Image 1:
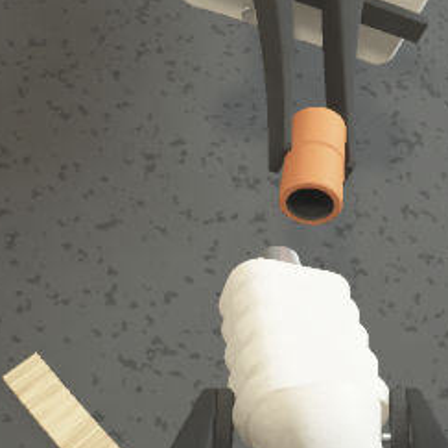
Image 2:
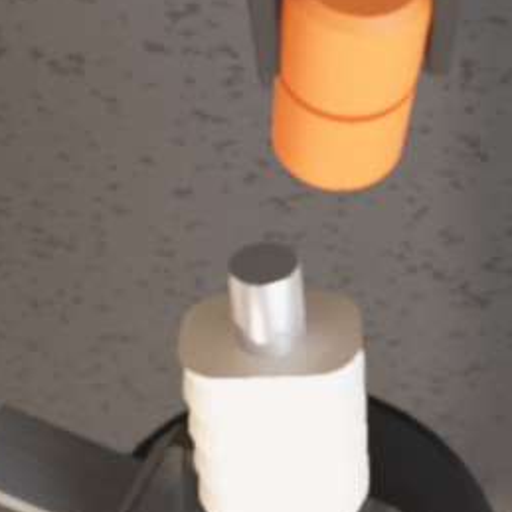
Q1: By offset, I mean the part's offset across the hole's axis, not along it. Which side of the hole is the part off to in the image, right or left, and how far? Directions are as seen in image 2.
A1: Left, 7.2 mm
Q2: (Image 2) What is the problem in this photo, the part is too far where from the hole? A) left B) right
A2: A
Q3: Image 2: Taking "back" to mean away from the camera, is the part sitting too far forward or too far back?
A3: too far forward
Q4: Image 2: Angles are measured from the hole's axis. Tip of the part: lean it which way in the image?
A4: Right
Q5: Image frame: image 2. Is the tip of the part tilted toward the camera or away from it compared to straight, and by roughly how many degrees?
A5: Away from the camera, 20.1°
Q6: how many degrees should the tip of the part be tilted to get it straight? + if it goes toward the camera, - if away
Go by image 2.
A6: +20.1°
